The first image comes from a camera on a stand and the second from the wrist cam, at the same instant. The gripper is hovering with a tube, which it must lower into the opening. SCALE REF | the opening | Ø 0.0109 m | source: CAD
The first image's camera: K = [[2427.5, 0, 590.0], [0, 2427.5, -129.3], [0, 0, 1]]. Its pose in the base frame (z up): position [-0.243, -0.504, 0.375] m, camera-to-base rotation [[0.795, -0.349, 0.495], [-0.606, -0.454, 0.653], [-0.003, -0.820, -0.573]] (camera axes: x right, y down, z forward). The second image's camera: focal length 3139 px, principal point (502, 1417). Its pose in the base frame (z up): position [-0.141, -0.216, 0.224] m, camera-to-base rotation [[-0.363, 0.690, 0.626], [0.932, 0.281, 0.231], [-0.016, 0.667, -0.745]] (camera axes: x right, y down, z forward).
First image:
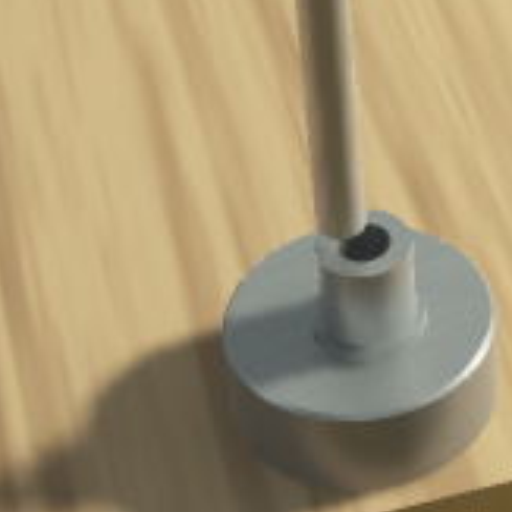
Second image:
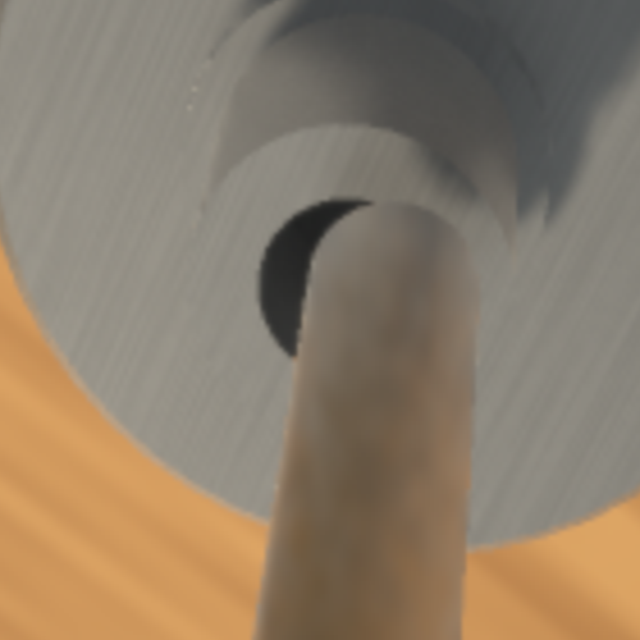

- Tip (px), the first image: (340, 222)
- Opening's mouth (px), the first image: (363, 242)
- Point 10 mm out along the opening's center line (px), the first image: (360, 204)
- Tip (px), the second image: (394, 288)
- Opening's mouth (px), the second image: (350, 291)
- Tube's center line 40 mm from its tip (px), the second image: (358, 627)
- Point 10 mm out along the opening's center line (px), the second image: (341, 363)
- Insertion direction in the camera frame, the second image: [0.02, -0.67, 0.74]
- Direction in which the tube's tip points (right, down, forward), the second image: [0.02, -0.67, 0.74]
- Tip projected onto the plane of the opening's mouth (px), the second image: (398, 246)
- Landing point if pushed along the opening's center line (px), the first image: (342, 245)

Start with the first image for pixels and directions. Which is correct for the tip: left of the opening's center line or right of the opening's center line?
Left

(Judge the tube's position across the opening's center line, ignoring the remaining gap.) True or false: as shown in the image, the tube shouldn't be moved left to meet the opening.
True
